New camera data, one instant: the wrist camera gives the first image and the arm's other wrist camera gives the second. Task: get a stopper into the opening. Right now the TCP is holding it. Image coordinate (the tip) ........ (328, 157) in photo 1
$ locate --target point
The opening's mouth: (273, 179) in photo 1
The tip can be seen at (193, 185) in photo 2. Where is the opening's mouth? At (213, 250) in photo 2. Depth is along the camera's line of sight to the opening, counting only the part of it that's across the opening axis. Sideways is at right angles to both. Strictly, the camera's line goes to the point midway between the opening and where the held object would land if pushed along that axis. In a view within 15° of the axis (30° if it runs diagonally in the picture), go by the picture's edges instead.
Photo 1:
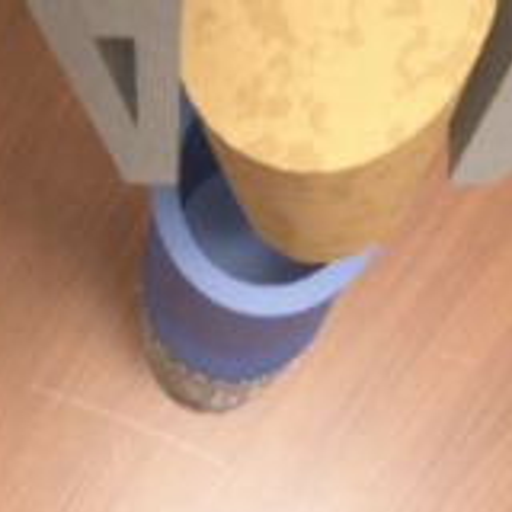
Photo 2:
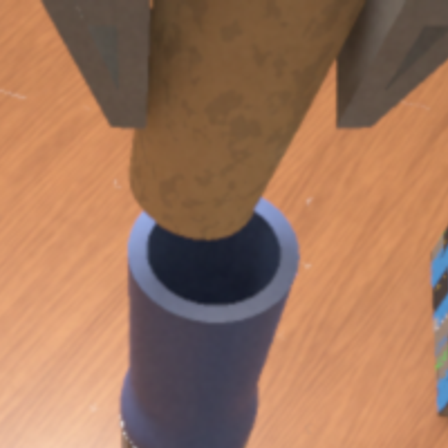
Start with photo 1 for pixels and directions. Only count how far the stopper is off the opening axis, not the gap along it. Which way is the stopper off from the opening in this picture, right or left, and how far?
Right, 4.7 mm
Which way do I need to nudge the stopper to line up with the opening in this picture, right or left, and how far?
Left, 4.7 mm
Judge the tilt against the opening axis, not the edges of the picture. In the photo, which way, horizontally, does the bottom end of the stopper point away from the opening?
Right
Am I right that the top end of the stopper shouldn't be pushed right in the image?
No
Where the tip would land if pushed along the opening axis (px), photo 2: (186, 243)
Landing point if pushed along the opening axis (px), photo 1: (310, 191)
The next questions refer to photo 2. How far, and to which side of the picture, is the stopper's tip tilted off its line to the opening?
10° to the left
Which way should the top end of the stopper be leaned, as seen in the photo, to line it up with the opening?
Left
